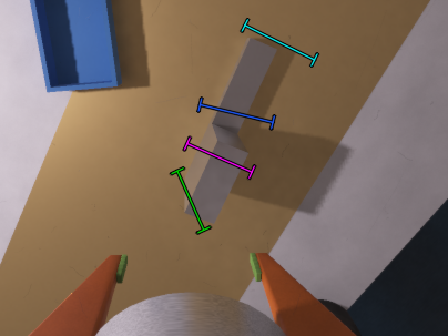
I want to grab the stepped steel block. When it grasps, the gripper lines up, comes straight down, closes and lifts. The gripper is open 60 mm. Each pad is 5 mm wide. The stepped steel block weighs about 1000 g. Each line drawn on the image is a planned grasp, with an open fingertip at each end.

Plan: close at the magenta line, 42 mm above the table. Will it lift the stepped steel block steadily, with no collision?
Yes.
